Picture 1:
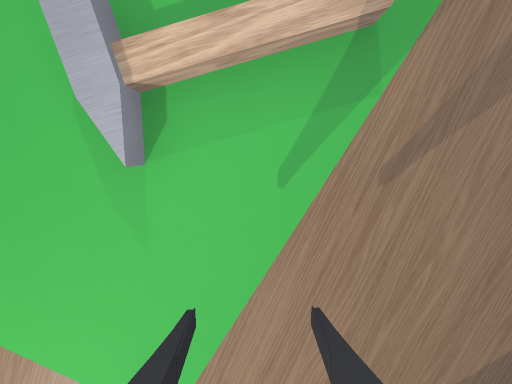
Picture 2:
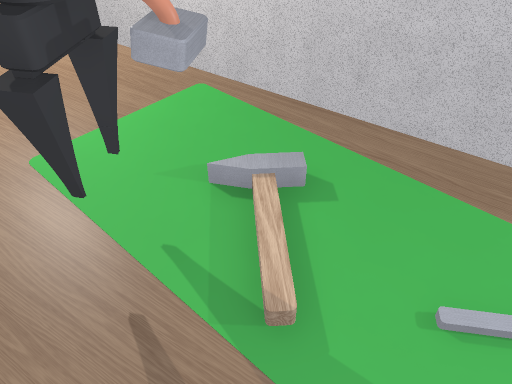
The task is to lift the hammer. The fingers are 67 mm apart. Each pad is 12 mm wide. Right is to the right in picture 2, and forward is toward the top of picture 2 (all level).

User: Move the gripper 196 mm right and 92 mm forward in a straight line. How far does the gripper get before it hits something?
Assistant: All the way
